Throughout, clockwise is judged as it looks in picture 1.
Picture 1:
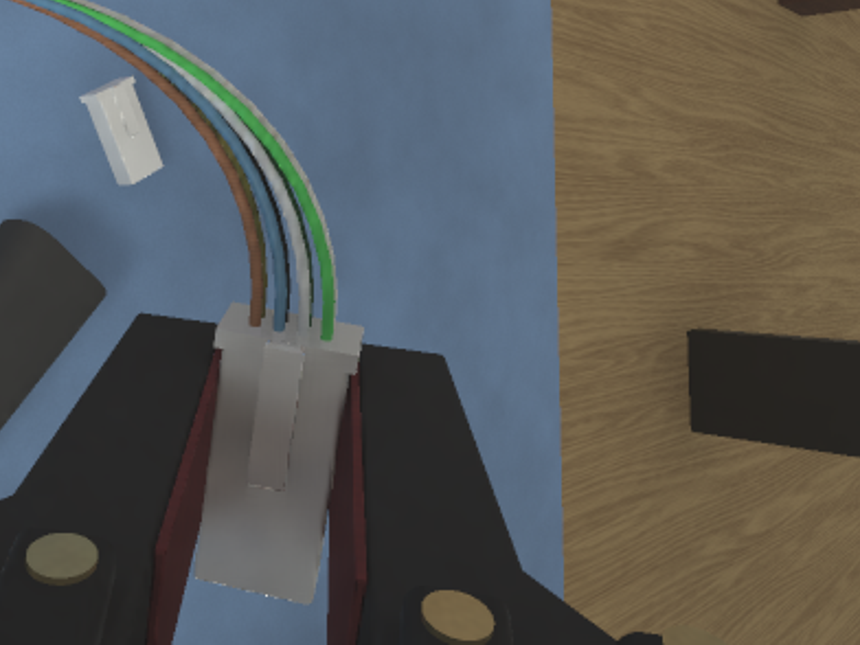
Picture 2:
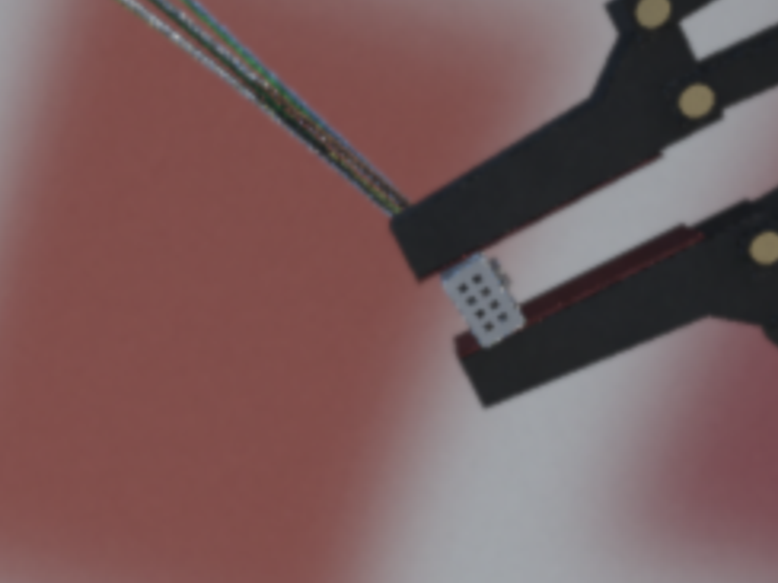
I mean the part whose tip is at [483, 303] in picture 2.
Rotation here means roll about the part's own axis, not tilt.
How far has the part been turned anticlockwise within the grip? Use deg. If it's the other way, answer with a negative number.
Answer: -6
